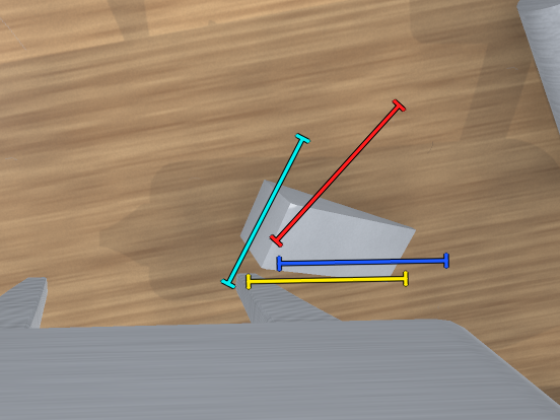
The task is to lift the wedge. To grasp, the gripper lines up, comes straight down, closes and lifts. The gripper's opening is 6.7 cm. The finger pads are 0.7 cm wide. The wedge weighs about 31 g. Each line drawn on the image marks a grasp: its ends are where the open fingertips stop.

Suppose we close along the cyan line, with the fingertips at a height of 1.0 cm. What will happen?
It's held firmly, and lifts cleanly.
